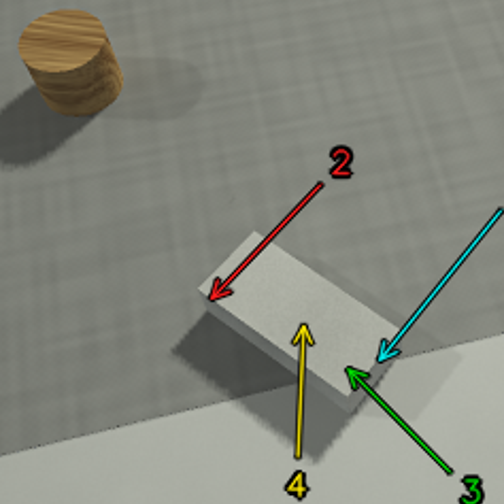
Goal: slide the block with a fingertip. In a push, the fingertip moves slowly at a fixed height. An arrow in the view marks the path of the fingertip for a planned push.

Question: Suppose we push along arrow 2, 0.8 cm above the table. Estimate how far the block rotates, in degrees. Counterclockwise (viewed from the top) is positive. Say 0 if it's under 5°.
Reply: 47
